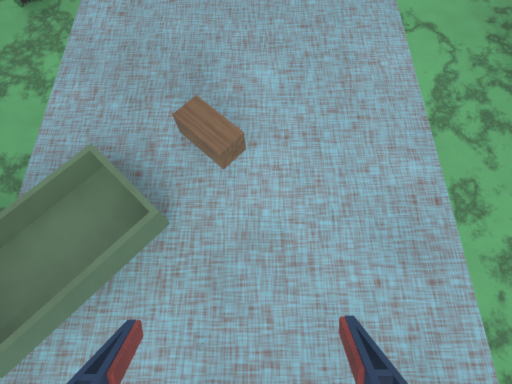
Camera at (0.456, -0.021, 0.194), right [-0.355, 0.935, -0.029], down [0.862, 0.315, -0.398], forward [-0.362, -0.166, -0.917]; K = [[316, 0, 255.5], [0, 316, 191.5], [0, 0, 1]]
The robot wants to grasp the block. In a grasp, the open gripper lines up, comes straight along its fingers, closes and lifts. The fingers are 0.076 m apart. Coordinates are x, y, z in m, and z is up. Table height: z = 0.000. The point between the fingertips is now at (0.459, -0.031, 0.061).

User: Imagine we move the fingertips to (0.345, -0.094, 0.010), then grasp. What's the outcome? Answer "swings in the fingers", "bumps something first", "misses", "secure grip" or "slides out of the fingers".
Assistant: secure grip

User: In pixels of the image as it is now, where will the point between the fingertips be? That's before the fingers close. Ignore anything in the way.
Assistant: (222, 126)

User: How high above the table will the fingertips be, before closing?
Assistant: 0.010 m
